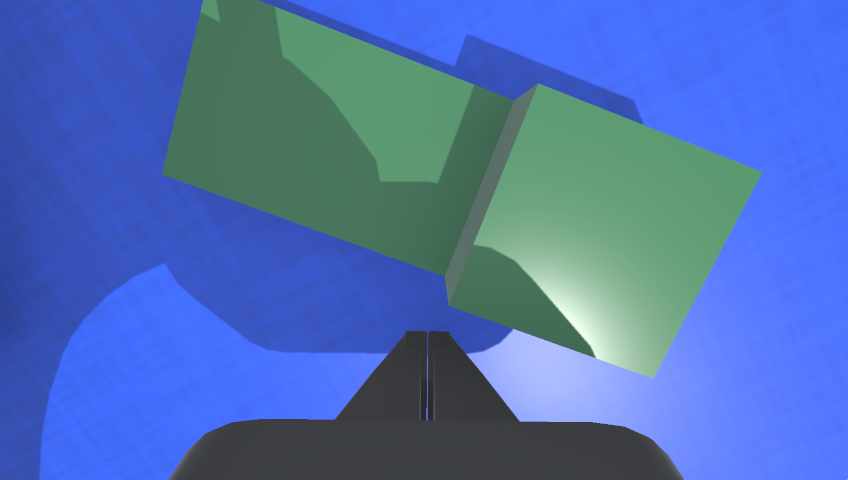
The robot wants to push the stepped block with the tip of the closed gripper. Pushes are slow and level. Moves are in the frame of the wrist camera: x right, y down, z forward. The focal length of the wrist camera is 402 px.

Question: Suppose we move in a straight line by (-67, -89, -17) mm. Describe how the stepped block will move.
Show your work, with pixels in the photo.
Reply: The push goes from (427, 355) to (203, 73).
In the photo, it goes mostly up.
The center of mass is at (479, 193).
The push's line passes left of the center of mass.
Pushing up, left of the center of mass, turns it clockwise.
Answer: It slides, and turns clockwise by about 20° (seen from above).

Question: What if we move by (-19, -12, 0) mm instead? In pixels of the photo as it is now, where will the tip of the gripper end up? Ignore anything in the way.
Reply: (372, 321)
